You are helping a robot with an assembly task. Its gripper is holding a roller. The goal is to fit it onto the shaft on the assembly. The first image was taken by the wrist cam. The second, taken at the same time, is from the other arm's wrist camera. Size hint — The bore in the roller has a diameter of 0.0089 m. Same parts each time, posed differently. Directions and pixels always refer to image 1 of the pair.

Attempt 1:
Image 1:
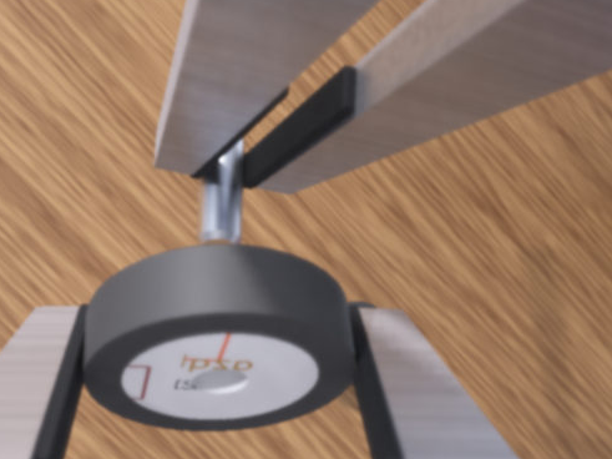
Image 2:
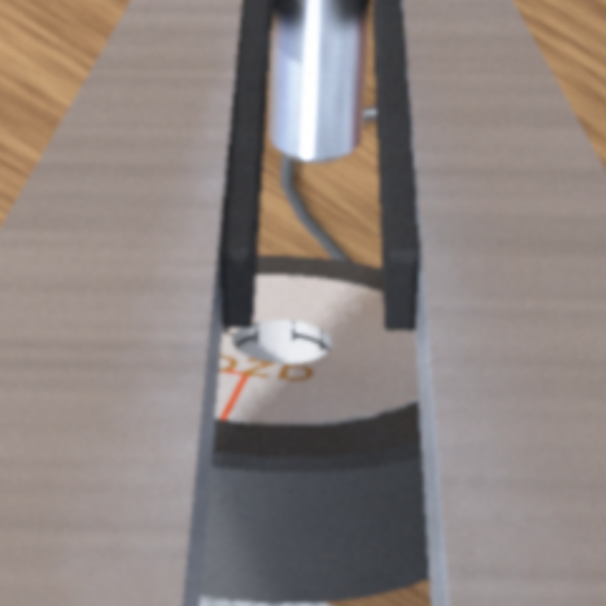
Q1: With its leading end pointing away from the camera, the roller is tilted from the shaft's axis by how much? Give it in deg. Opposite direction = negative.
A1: 11
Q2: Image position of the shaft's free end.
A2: (218, 246)
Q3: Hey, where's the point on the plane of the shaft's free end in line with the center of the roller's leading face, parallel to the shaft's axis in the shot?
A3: (220, 228)
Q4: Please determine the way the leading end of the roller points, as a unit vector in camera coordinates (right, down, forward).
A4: [-0.04, -0.87, 0.48]

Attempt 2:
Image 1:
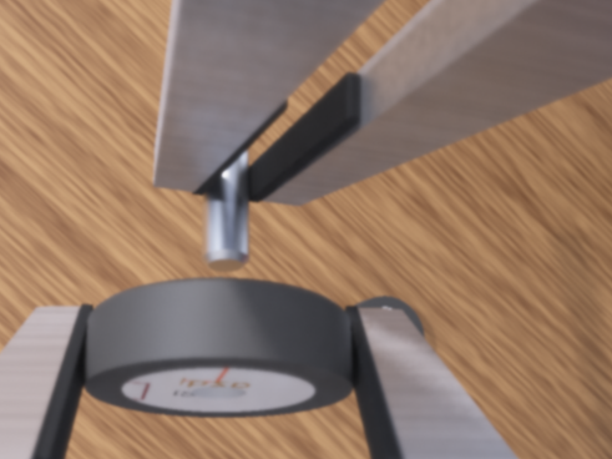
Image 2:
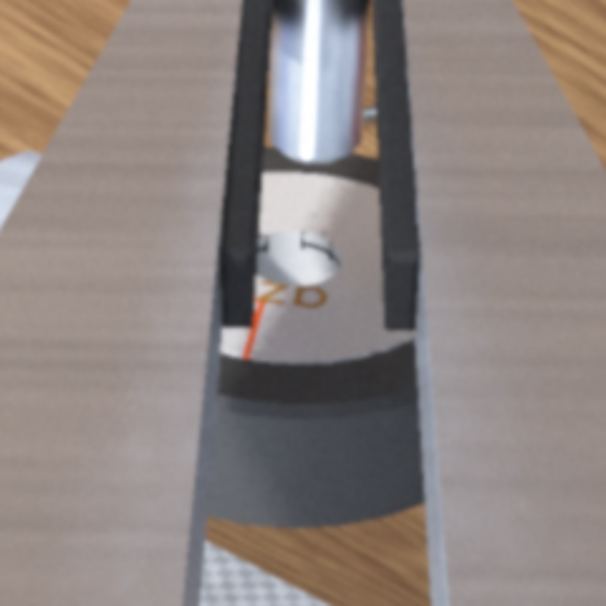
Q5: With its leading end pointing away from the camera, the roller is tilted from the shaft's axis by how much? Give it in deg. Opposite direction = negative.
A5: 0
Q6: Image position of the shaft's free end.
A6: (225, 265)
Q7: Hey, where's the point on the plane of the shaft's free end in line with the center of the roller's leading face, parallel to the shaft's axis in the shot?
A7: (219, 261)
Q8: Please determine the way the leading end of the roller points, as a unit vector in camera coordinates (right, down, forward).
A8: [0.01, -0.96, 0.30]

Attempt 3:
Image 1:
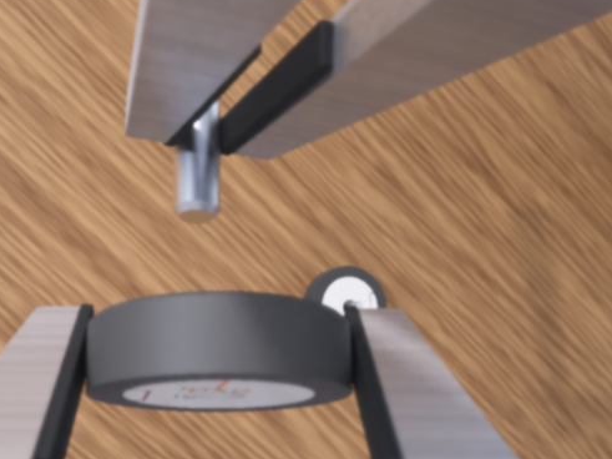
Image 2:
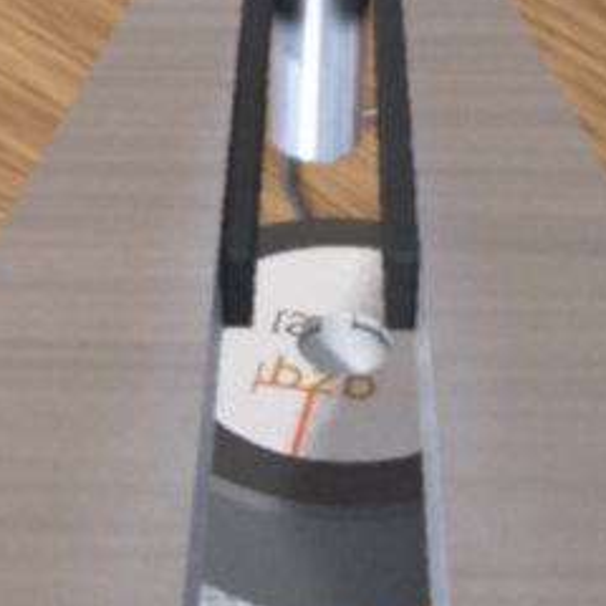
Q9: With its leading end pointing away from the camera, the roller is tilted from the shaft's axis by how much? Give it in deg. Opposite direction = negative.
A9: -3
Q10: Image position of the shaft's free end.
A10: (196, 216)
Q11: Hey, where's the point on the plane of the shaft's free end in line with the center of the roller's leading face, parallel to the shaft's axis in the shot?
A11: (218, 216)
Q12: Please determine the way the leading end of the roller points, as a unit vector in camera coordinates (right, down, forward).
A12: [0.00, -0.98, 0.22]
